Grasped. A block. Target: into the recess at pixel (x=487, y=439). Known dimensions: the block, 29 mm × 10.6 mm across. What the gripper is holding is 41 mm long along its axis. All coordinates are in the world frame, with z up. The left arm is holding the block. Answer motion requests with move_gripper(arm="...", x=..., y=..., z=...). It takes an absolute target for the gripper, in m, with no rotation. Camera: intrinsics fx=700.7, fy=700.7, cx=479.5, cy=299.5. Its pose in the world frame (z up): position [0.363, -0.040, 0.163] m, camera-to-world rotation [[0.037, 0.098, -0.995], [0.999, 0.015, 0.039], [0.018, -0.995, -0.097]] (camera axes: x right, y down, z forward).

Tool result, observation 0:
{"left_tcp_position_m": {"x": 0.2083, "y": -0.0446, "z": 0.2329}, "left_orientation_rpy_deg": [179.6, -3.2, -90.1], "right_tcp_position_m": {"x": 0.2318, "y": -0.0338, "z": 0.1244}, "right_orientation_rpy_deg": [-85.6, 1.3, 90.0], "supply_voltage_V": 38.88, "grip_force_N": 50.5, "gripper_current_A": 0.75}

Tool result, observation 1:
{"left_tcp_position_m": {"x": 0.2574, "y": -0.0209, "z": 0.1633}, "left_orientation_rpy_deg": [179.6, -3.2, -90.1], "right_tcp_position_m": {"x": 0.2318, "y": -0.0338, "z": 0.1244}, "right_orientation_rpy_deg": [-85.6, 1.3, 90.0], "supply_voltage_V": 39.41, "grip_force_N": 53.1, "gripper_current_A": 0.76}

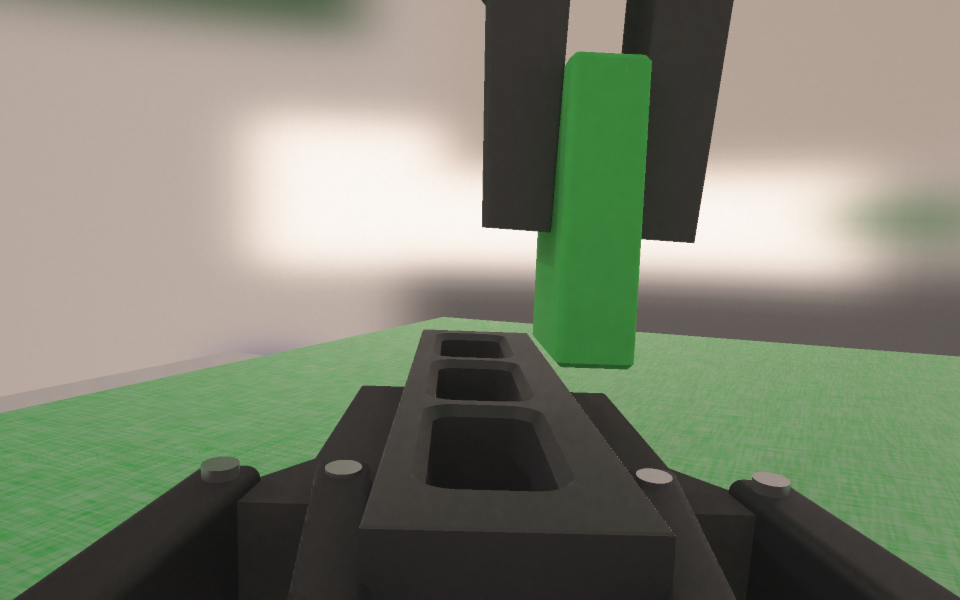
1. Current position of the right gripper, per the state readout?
{"x": 0.2318, "y": -0.0338, "z": 0.1244}

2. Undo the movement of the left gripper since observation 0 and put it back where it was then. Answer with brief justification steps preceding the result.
Now at {"x": 0.2574, "y": -0.0209, "z": 0.1633}
Move by {"x": -0.0491, "y": -0.0237, "z": 0.0696}
x: 0.2574 - 0.0491 = 0.2083
y: -0.0209 - 0.0237 = -0.0446
z: 0.1633 + 0.0696 = 0.2329
Answer: move_gripper(arm="left", x=0.2083, y=-0.0446, z=0.2329)

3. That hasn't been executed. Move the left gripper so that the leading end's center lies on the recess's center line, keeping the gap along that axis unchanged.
move_gripper(arm="left", x=0.2731, y=-0.0348, z=0.1637)

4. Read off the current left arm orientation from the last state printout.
[179.6, -3.2, -90.1]
